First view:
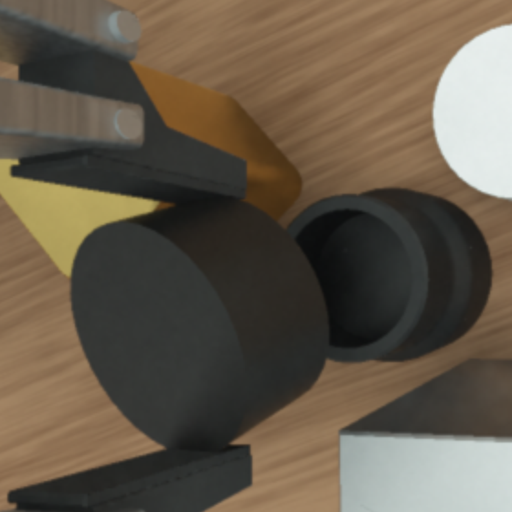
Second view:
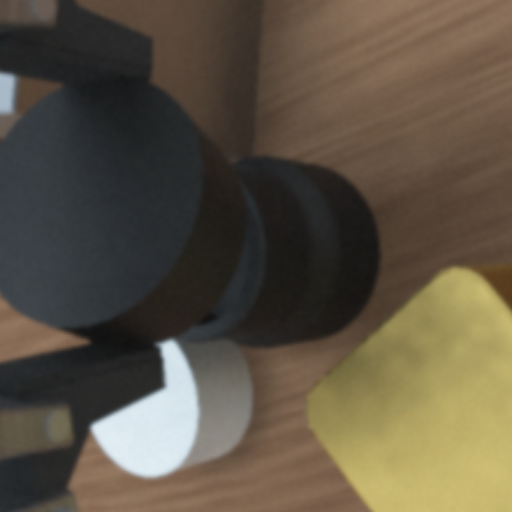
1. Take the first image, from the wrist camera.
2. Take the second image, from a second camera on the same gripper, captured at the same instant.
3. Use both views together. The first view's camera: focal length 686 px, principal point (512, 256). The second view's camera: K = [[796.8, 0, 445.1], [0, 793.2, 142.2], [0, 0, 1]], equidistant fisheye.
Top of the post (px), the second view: (189, 251)
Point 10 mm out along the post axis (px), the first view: (325, 280)
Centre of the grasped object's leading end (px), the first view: (243, 303)
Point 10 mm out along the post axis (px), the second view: (158, 250)
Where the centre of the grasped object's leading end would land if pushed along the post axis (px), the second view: (223, 235)
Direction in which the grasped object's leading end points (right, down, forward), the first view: [0.44, -0.29, 0.85]
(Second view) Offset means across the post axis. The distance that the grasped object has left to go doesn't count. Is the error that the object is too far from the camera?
No
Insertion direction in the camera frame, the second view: [0.38, 0.12, 0.92]
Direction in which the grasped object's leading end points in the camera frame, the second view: [0.11, 0.40, 0.91]
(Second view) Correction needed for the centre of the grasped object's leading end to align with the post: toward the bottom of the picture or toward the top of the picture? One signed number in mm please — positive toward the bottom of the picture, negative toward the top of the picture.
4
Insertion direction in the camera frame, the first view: [0.22, -0.01, 0.98]
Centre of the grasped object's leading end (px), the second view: (136, 232)
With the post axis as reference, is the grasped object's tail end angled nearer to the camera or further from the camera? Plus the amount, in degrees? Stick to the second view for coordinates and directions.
Nearer, 15°
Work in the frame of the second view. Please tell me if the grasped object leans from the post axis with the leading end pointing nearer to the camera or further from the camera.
Further
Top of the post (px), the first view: (346, 278)
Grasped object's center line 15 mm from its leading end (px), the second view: (97, 205)
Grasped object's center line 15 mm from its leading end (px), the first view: (179, 331)
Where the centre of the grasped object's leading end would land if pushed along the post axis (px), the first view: (309, 294)
